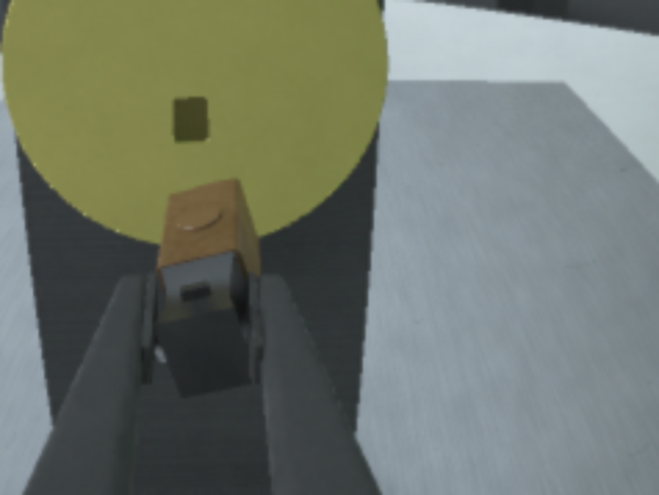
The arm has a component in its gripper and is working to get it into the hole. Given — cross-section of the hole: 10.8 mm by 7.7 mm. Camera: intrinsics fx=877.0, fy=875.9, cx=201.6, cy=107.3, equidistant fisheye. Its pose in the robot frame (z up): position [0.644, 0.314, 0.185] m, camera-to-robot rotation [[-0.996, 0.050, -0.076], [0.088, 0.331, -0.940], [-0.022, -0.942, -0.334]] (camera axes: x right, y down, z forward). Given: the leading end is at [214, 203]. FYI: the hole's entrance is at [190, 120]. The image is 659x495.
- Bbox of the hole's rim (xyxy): [172, 97, 208, 143]
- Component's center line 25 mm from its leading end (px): [211, 268]
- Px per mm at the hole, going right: 4.6
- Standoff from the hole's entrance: 22.5 mm
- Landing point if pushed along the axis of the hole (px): [213, 159]

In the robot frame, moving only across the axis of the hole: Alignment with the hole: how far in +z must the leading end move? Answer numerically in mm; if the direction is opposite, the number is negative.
9.4

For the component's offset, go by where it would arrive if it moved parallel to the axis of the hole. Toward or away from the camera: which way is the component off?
Away from the camera

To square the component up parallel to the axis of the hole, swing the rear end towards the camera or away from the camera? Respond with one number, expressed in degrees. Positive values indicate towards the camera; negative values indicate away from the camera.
1

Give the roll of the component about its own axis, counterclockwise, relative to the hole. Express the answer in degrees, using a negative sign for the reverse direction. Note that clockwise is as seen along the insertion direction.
15

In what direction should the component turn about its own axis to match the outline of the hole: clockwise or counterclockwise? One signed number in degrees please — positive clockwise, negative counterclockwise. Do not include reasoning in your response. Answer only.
15

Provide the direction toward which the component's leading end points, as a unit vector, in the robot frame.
[-0.12, -0.99, 0.02]

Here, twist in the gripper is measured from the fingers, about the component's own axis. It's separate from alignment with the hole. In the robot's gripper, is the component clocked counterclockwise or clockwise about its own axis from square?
Counterclockwise

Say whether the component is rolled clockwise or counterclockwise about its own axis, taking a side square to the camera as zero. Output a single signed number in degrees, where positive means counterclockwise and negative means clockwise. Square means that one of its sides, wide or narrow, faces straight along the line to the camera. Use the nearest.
19

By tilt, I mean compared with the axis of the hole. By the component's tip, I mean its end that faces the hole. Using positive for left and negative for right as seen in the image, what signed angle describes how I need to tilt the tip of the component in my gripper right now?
2°

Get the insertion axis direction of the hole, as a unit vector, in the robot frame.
[-0.09, -1.00, 0.00]
